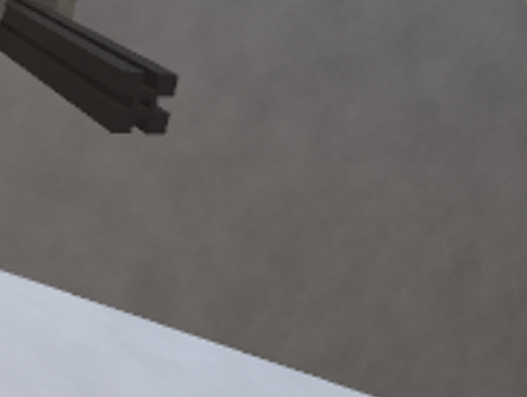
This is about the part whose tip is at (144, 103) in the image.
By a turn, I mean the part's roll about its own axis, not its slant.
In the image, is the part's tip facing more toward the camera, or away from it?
toward
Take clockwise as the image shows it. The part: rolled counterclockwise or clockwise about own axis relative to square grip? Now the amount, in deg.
counterclockwise, 19°
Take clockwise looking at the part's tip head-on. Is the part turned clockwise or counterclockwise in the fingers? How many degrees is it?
counterclockwise, 19°
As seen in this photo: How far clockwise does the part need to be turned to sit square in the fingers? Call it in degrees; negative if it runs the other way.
19
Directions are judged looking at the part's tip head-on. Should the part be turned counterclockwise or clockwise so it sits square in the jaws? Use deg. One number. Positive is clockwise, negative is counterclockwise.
19
